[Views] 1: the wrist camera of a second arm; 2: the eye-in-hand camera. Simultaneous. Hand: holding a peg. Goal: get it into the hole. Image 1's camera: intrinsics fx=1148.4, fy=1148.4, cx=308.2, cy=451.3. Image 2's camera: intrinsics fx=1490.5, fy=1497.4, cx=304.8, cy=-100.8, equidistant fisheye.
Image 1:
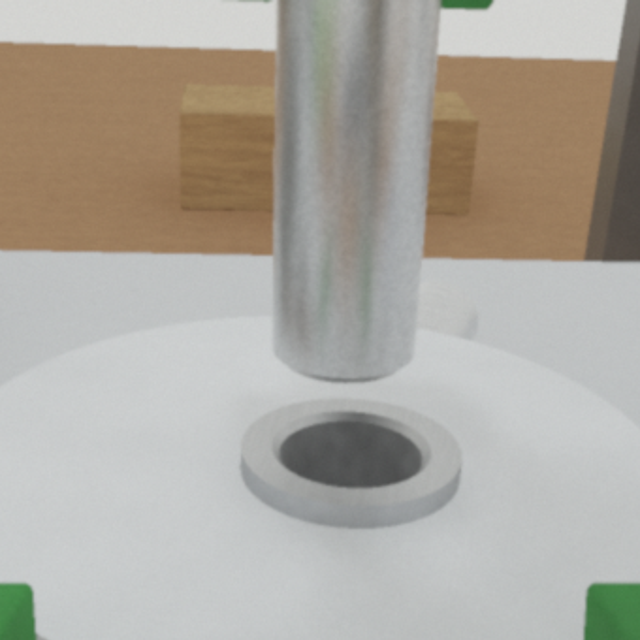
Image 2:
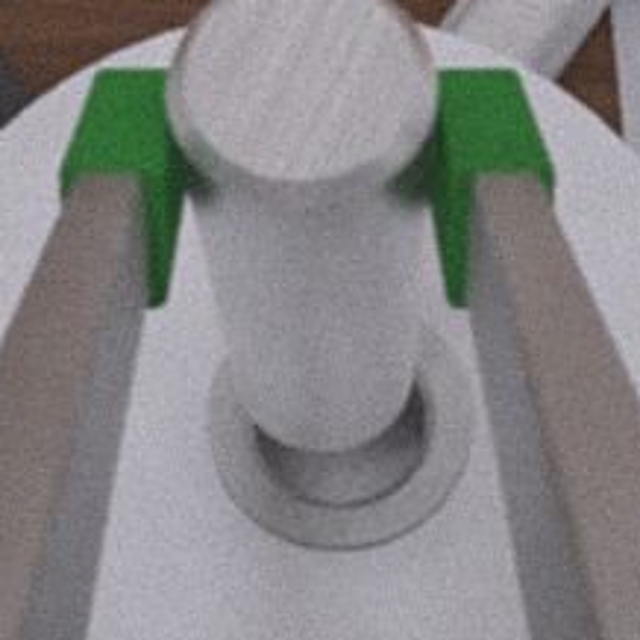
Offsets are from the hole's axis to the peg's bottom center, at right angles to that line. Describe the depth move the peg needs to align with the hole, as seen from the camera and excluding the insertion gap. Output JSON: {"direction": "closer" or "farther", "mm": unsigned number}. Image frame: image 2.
{"direction": "closer", "mm": 2.4}
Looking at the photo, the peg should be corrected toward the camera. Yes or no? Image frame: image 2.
Yes
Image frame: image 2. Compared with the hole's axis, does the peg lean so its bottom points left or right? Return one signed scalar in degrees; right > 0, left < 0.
0
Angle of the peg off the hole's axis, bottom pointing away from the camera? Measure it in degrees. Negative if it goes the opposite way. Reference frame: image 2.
-1
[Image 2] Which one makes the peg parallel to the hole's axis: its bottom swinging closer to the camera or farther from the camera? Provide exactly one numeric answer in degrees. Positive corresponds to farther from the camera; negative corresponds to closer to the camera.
+1
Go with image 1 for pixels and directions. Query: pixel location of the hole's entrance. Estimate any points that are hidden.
[351, 447]
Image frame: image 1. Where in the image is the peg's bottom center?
[342, 358]
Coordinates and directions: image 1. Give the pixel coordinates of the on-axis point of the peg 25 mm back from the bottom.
[348, 231]
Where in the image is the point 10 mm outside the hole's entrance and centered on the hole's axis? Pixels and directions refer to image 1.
[354, 402]
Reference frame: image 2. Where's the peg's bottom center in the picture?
[324, 370]
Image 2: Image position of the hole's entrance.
[339, 416]
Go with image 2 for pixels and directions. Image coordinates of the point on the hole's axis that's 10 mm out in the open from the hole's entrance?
[338, 399]
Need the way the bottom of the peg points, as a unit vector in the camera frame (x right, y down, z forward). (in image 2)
[0.04, 0.60, 0.80]
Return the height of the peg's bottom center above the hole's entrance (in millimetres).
18.6
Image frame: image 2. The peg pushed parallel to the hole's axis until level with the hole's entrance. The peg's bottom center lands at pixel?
[326, 403]
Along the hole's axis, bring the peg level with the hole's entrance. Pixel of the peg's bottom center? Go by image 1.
[337, 443]
